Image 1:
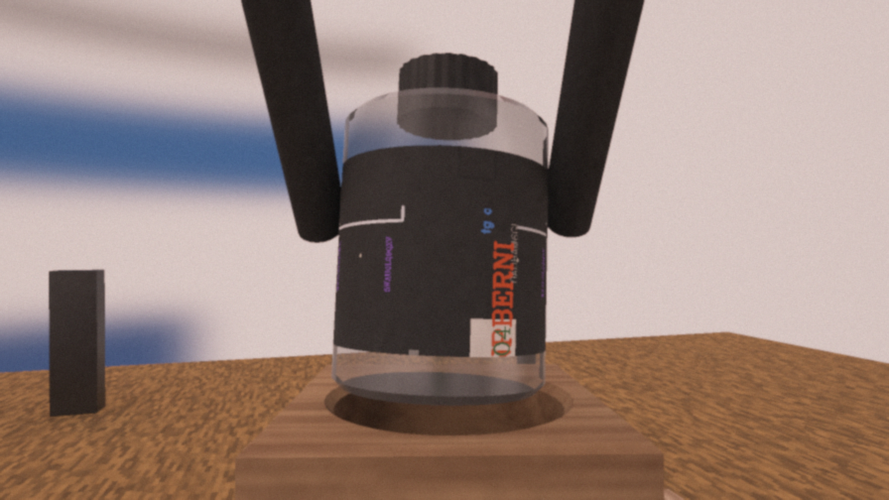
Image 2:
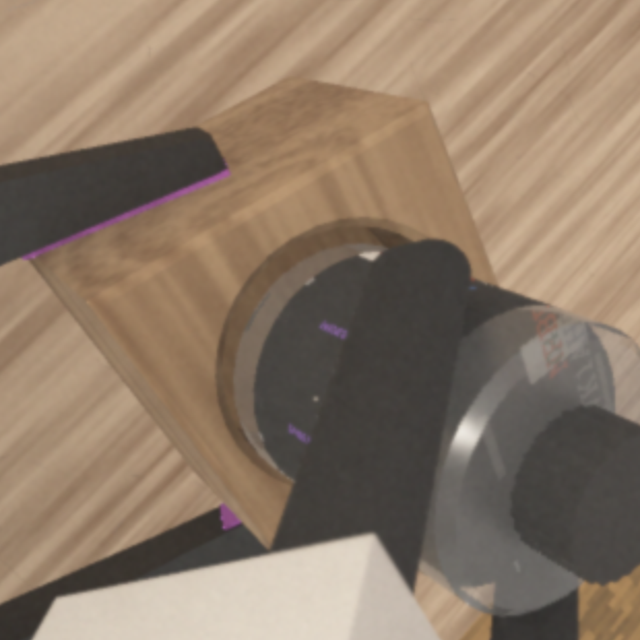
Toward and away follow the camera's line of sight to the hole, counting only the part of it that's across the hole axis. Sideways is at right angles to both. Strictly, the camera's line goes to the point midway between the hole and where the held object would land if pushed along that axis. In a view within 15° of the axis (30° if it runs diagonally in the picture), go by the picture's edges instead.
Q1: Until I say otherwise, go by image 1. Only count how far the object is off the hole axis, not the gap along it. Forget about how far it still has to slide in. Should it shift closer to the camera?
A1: No

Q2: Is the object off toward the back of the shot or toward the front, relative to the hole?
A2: Toward the front

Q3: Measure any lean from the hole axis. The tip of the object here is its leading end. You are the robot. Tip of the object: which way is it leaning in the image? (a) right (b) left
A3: b

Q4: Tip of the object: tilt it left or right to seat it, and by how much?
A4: Right by 1.9°

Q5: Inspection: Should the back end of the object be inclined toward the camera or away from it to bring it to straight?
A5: The back end should be inclined 4.3° toward the camera.

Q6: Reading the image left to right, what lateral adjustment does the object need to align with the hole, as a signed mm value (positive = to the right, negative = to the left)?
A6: +2 mm
